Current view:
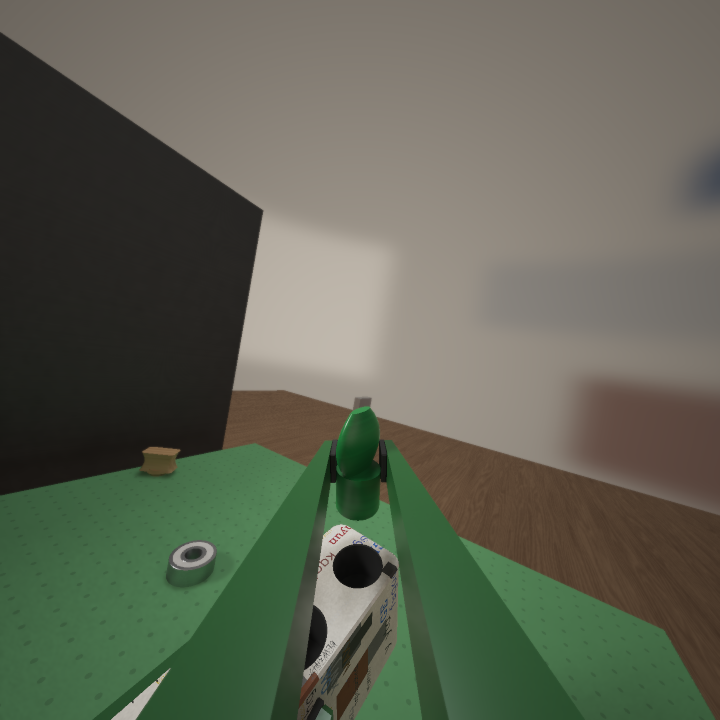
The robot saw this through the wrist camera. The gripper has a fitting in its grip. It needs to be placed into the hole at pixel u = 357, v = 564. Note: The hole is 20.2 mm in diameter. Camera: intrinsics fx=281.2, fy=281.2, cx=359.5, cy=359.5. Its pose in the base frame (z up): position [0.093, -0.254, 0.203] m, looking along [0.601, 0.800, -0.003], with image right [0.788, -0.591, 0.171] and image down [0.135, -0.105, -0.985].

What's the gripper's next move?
Tilt the fitting's rear end 2 degrees left, pivoting on its tip. Move the fitting 13.4 mm closer to the camera. Then push it straight in.
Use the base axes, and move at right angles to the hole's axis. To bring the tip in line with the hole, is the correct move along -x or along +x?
-x
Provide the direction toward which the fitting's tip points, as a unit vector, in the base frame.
[0.21, 0.06, -0.98]
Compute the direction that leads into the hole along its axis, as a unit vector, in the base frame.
[0.24, 0.03, -0.97]
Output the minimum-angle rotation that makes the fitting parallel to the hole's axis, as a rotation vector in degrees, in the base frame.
[-1, -2, 0]
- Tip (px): (357, 505)
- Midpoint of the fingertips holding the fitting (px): (358, 451)
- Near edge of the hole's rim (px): (357, 587)
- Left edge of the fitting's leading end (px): (336, 505)
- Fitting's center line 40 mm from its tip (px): (360, 423)
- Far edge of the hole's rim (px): (357, 544)
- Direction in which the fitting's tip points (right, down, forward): [-0.03, 0.98, 0.18]
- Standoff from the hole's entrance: 17.5 mm
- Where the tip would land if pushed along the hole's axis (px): (357, 538)
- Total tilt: 2 degrees
